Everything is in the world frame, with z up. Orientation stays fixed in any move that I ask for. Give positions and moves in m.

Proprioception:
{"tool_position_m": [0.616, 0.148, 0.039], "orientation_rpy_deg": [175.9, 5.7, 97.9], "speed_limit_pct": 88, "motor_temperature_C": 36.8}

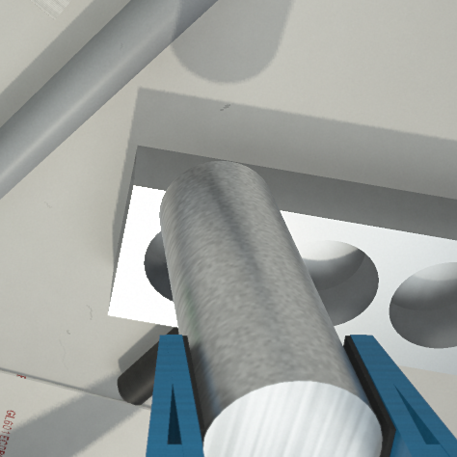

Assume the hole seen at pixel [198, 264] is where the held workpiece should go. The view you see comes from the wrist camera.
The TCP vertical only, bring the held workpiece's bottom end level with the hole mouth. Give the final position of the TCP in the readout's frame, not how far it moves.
[0.616, 0.148, 0.024]

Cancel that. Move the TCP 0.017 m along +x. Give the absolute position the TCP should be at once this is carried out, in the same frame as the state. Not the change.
[0.633, 0.148, 0.039]
